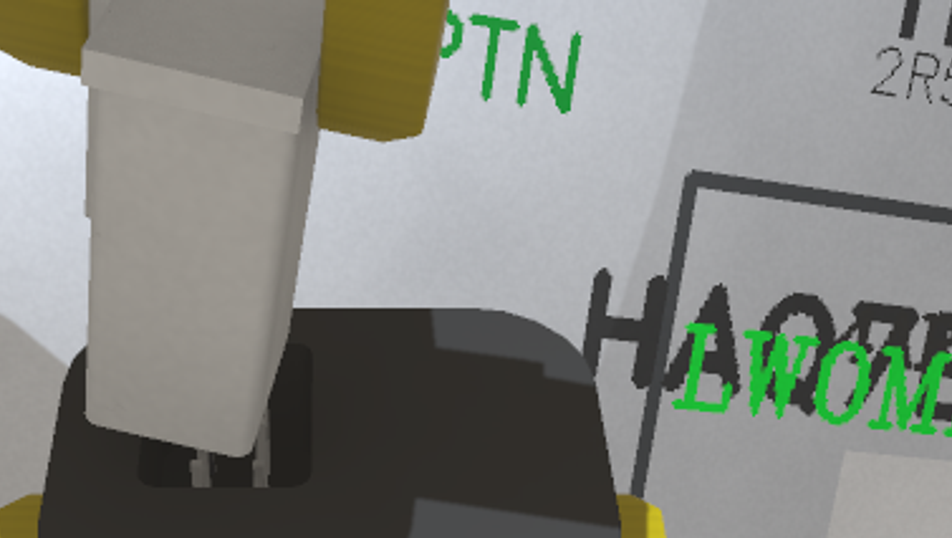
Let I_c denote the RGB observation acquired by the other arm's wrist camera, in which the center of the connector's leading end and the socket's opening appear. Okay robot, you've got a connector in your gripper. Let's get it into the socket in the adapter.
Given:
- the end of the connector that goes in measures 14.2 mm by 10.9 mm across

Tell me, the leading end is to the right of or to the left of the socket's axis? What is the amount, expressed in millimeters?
left, 2.3 mm
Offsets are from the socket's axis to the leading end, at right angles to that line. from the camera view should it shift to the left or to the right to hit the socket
to the right
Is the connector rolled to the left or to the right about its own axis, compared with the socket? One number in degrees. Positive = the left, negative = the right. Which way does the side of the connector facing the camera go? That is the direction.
10
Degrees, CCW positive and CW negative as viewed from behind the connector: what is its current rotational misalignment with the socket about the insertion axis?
-10°
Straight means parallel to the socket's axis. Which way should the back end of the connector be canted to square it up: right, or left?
It should be canted left.
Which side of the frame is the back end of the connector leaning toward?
Right
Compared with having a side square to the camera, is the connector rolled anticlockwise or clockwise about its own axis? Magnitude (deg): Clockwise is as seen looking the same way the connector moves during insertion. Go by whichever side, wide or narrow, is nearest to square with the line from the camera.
clockwise, 10°
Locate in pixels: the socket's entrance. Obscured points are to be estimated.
x=228, y=411
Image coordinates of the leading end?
x=190, y=375
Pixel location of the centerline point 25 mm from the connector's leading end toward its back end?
x=225, y=19
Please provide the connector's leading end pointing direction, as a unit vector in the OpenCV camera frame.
[-0.14, 0.65, 0.74]
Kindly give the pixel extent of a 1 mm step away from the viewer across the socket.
9.8
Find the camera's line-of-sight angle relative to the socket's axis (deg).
49°
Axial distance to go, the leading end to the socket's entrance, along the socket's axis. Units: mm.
3.4 mm
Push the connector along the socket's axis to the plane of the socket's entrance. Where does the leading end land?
x=194, y=414
